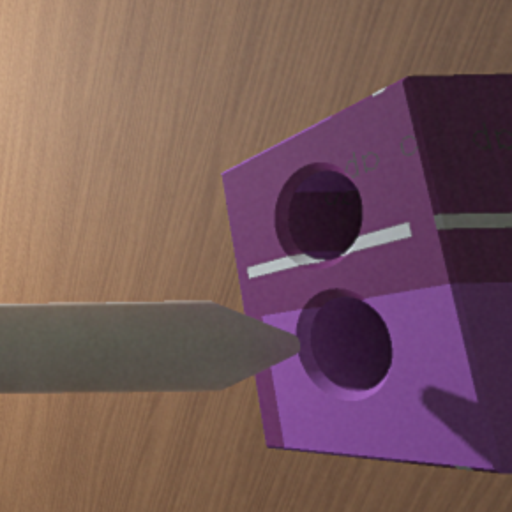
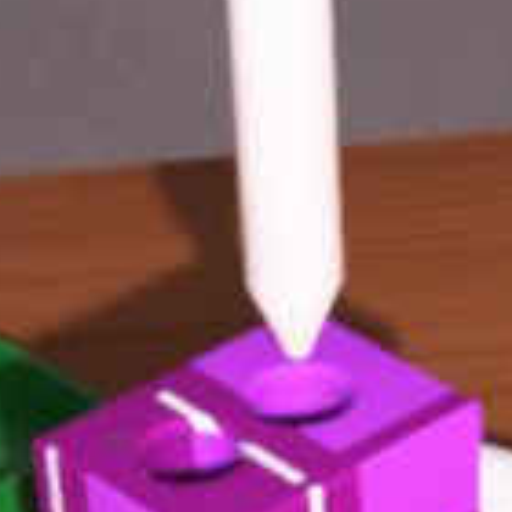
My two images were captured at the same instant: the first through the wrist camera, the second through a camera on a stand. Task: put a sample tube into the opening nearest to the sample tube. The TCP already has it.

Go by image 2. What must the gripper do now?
It's lined up and straight, so push it straight in.
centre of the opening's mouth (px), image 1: (339, 343)
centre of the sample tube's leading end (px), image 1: (291, 344)
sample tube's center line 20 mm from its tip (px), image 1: (169, 346)
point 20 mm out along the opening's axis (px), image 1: (217, 345)
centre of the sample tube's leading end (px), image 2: (297, 351)
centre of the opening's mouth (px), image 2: (300, 394)
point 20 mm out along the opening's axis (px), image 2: (294, 284)
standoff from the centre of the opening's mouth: 7.9 mm
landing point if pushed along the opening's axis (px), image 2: (300, 394)
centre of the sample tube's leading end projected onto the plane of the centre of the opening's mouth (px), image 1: (339, 343)
